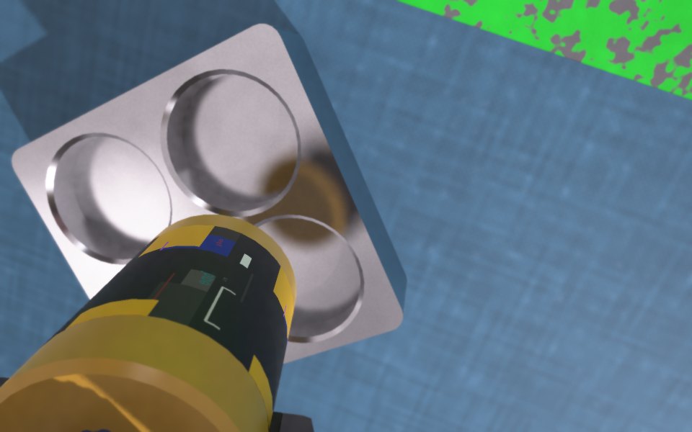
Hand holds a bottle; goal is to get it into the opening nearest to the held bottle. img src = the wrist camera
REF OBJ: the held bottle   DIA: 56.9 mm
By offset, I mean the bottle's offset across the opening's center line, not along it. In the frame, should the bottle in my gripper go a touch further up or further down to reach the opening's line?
down
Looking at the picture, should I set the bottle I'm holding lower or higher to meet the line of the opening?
lower
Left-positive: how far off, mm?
17 mm
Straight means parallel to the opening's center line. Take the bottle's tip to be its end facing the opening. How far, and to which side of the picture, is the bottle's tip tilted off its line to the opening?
10° to the left
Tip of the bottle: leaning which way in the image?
Left
